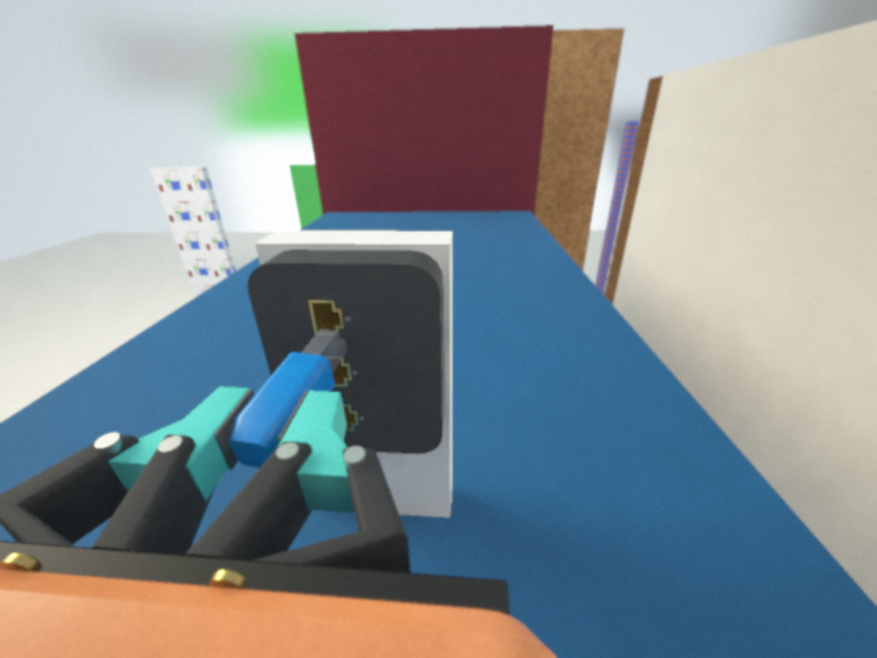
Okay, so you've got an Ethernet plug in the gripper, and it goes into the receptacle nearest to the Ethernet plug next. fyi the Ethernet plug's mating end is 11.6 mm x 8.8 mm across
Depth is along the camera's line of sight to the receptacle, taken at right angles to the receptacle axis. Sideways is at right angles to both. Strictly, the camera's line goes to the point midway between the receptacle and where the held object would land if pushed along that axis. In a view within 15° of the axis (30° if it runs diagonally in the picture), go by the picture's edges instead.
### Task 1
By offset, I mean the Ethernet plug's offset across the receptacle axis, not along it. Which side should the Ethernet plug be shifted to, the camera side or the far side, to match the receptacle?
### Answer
The camera side, 2.1 mm.
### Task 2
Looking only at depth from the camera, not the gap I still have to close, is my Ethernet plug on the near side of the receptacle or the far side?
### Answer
It's on the far side.
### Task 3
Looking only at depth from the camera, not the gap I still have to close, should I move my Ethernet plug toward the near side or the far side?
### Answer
Toward the near side.
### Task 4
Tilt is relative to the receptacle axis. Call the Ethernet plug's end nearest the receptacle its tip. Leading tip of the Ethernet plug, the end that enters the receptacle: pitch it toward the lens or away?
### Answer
Away
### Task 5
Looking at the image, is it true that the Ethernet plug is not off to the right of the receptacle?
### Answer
No
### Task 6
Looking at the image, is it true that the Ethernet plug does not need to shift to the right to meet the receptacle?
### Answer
Yes
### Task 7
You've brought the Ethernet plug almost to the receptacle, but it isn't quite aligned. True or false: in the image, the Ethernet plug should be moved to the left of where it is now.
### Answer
True
